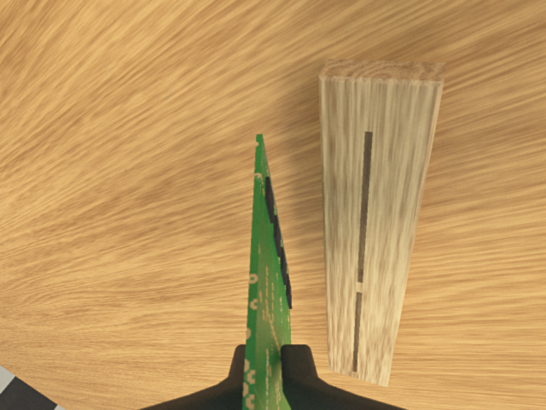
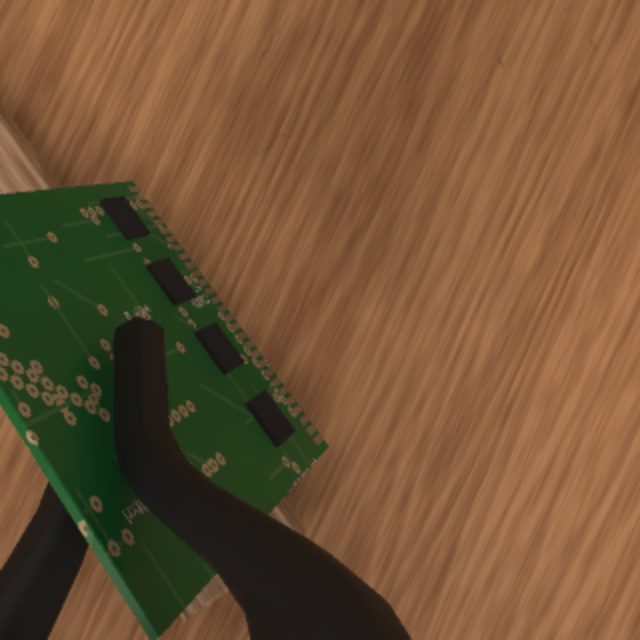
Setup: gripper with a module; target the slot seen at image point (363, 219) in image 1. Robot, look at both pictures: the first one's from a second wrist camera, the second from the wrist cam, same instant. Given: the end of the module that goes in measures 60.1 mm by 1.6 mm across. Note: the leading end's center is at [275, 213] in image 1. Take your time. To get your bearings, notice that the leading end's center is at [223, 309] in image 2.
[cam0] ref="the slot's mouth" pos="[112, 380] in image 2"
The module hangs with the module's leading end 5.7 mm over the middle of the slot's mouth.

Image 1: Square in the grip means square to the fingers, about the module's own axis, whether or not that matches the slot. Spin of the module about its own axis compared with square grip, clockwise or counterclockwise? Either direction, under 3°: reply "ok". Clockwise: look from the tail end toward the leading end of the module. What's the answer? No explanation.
Counterclockwise
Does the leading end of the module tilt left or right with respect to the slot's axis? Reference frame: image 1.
Left
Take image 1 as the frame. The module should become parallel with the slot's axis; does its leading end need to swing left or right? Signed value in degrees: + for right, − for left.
21
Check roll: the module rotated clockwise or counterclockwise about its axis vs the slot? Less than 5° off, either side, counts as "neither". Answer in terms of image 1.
neither
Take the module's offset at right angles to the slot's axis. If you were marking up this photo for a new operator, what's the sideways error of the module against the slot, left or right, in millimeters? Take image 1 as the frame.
Left, 25.3 mm
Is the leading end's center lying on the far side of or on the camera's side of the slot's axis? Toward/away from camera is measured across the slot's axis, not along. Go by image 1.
Far side
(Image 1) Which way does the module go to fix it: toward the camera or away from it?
Toward the camera, 6.2 mm.
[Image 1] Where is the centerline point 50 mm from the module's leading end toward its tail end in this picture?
[276, 380]
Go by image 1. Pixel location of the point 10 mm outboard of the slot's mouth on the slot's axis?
[356, 243]
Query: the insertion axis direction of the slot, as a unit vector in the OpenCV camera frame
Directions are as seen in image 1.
[0.35, -0.65, 0.68]
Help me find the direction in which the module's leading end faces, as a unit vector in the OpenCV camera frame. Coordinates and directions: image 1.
[0.00, -0.71, 0.70]
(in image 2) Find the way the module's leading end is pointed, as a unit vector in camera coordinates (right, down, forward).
[0.47, -0.05, 0.88]
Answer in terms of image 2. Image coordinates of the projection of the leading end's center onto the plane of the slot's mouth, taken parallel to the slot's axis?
[225, 308]
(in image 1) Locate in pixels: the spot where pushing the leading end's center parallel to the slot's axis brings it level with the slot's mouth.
[281, 201]
